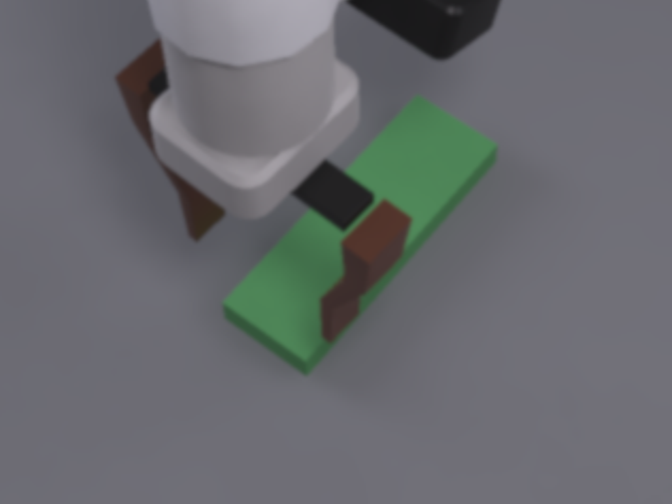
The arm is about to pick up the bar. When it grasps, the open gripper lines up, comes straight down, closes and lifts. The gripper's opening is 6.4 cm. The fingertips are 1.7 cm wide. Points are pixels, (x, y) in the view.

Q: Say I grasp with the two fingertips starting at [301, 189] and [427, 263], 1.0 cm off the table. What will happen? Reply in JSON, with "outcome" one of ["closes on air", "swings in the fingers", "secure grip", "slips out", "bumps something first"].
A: {"outcome": "secure grip"}
